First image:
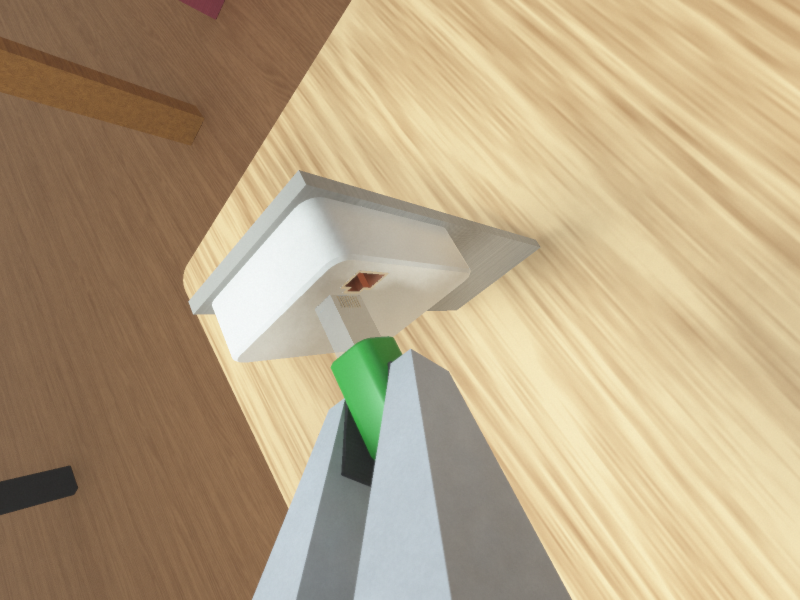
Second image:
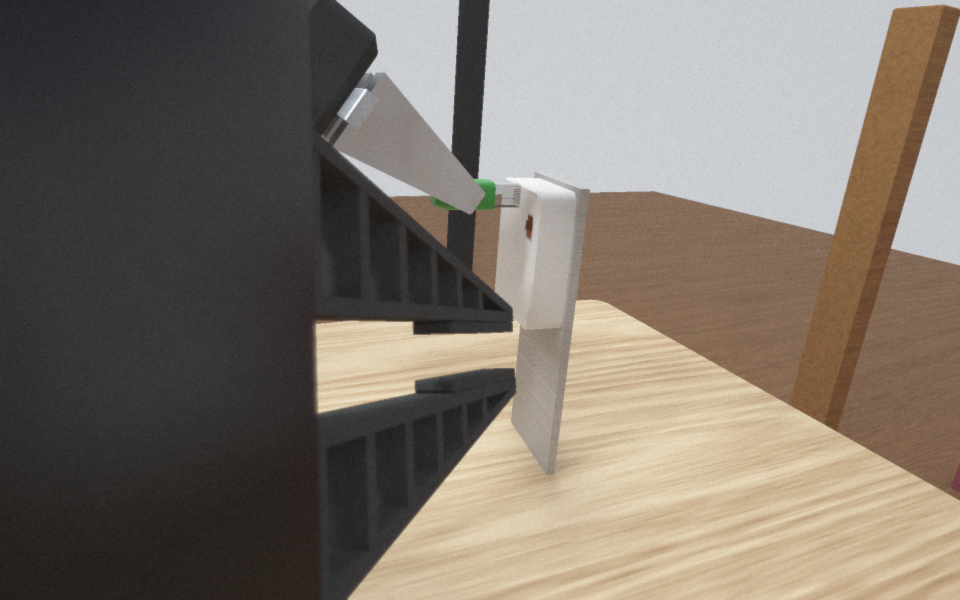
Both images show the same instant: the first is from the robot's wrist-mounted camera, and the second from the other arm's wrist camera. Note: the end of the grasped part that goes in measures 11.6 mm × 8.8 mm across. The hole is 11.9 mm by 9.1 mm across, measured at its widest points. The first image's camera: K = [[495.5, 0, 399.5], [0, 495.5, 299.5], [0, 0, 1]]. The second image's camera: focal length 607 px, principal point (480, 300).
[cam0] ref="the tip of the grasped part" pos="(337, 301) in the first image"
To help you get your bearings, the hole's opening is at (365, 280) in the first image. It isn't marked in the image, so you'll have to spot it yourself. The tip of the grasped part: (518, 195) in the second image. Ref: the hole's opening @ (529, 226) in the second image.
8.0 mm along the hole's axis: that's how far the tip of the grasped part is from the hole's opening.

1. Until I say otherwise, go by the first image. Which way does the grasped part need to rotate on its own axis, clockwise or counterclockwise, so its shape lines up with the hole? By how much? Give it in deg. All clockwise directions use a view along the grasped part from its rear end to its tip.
0.0°

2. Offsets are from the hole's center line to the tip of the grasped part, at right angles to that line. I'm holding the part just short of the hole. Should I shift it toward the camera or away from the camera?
I should shift it away from the camera.

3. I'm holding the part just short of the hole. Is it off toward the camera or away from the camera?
It's off toward the camera.
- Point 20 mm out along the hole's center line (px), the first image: (395, 338)
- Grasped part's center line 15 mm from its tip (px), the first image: (361, 351)
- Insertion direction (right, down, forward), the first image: [-0.45, -0.83, 0.33]
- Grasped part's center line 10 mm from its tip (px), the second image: (500, 194)
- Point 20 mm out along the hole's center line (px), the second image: (493, 226)
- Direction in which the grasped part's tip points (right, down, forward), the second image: [0.95, -0.04, 0.30]
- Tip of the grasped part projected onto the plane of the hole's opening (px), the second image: (533, 195)
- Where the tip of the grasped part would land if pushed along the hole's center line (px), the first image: (325, 276)
